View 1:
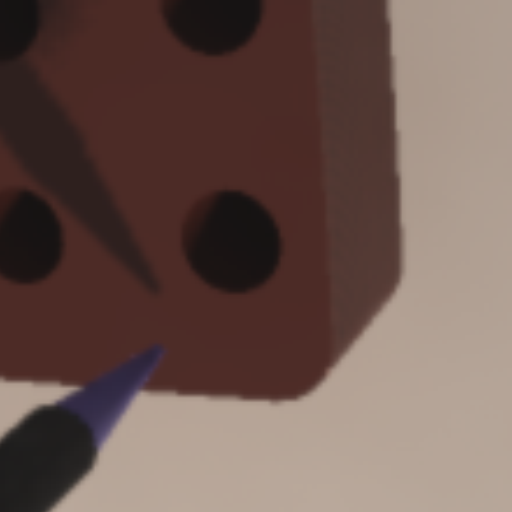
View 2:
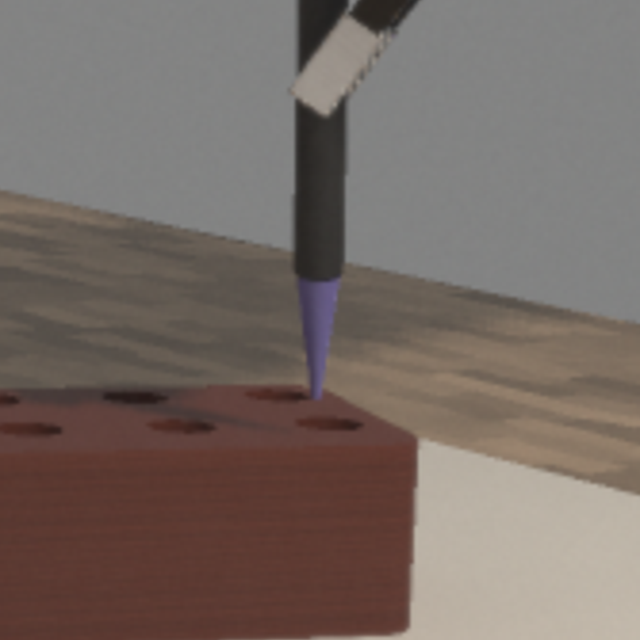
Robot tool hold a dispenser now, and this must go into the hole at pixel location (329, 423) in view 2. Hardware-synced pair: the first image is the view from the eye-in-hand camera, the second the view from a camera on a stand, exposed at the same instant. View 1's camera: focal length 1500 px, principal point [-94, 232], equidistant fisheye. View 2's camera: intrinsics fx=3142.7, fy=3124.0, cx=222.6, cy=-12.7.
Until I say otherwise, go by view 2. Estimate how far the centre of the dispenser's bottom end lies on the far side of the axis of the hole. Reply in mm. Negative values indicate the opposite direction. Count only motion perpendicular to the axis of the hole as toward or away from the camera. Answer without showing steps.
-15
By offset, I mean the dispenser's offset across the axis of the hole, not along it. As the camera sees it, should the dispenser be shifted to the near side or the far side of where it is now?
the far side
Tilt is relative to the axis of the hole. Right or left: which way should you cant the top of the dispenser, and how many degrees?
Right, 2 degrees
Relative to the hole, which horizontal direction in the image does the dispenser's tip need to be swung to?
Left
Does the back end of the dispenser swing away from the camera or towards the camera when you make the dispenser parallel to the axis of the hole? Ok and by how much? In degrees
Away, 7°
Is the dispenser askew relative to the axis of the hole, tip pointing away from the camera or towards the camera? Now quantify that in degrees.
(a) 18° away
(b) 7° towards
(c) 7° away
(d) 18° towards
c
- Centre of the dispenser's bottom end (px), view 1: [158, 350]
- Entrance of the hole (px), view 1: [230, 241]
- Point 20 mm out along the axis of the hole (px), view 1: [173, 286]
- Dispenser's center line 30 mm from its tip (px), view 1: [43, 457]
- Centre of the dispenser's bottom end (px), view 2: [315, 398]
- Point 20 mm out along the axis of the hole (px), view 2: [334, 326]
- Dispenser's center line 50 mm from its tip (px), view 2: [320, 154]
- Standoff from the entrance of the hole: 8 mm
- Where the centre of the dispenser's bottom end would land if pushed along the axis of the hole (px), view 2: [313, 437]
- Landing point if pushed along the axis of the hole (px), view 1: [180, 331]
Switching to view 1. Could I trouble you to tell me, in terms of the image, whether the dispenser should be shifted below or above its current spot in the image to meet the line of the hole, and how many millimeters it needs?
Above, 14 mm
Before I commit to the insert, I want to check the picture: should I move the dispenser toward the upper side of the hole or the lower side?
Move it toward the upper side in the picture.
